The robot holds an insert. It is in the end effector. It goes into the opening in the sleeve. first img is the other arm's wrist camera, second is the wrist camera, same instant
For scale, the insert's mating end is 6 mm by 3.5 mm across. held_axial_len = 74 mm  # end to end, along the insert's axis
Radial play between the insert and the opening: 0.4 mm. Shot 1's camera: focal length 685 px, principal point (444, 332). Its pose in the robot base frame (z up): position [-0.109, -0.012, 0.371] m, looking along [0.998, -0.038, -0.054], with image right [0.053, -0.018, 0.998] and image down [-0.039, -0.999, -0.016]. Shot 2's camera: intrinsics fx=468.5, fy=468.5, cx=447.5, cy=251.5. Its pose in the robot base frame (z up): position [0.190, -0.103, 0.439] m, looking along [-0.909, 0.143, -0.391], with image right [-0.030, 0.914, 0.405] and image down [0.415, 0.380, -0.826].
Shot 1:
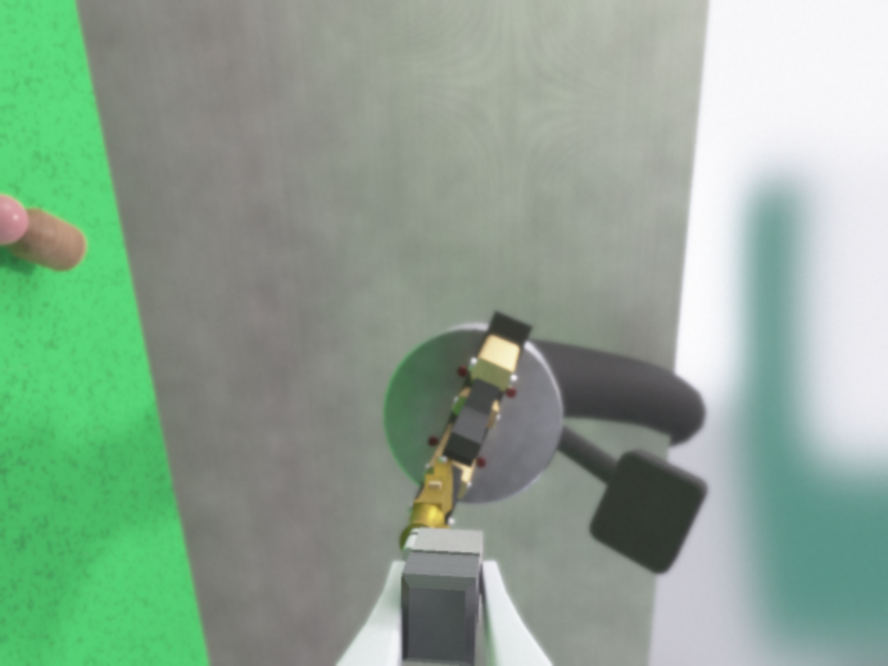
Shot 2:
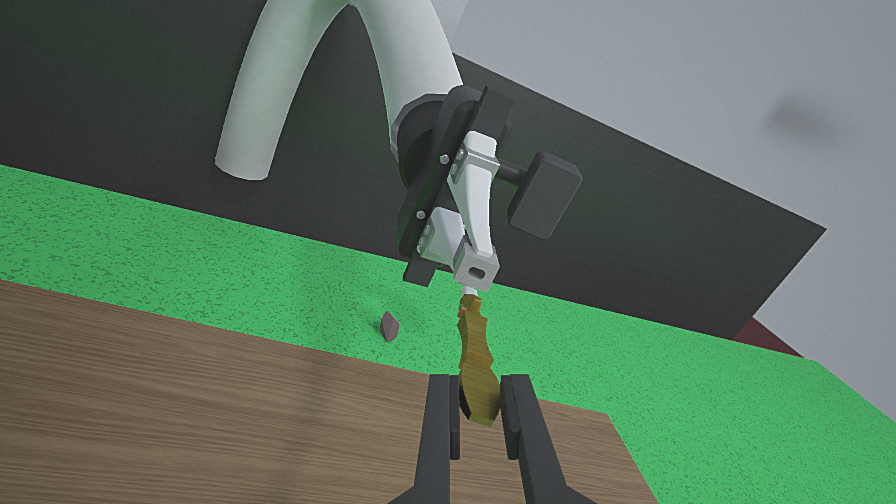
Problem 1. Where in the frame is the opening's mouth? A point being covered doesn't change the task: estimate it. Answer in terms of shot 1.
(450, 566)

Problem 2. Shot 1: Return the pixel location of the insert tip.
(410, 561)

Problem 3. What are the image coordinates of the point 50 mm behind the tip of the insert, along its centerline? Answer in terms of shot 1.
(438, 490)

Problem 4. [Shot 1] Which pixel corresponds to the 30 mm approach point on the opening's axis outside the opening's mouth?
(462, 517)

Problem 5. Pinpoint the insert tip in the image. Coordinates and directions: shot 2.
(469, 291)

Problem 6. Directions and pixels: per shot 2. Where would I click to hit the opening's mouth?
(476, 273)

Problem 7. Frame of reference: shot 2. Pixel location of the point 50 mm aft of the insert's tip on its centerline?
(476, 365)

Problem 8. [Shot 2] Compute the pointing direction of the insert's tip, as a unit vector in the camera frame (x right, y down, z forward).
[0.00, -0.38, 0.93]

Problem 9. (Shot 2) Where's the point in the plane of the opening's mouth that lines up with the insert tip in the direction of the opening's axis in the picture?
(469, 290)

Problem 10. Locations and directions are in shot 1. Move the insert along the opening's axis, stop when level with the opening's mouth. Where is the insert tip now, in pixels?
(410, 562)

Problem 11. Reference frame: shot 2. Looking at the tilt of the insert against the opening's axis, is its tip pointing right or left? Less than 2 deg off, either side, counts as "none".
none

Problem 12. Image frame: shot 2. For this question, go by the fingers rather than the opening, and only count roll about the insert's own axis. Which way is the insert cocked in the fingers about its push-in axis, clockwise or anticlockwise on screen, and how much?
clockwise, 22.2°

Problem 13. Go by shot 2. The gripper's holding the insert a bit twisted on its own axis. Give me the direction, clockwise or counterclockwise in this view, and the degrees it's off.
Clockwise, 22.2°

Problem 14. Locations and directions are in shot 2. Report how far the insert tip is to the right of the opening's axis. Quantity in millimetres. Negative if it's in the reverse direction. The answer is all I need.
-3.7

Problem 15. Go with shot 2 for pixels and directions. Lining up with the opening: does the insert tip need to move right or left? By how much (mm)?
Right, 3.7 mm

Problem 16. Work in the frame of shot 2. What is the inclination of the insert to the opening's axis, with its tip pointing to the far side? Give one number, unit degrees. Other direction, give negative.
0.0

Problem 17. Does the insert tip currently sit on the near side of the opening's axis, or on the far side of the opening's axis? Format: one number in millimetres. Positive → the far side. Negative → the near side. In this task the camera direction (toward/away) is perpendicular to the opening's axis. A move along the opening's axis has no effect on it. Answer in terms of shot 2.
7.2

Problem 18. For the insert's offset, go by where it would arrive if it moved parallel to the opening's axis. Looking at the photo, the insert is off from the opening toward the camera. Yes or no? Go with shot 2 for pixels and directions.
No
